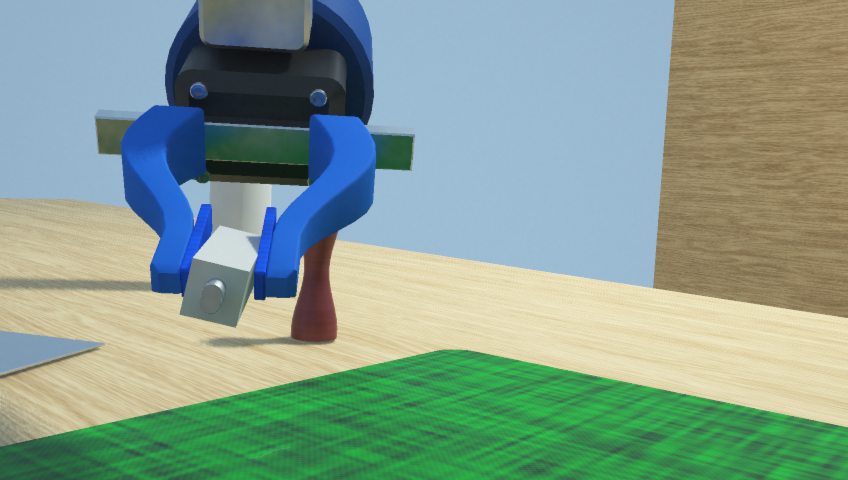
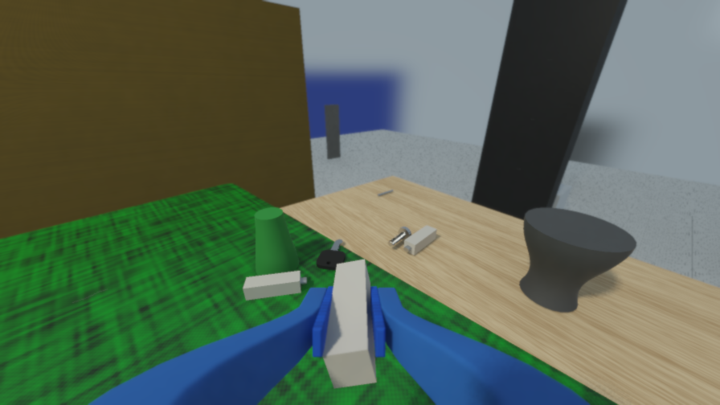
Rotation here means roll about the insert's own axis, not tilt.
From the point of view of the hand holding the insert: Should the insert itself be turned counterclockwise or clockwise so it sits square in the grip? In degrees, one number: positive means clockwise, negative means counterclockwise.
12
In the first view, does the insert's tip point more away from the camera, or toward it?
toward
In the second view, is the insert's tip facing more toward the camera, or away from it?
away
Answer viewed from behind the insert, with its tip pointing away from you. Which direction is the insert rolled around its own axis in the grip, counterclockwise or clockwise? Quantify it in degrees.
counterclockwise, 12°
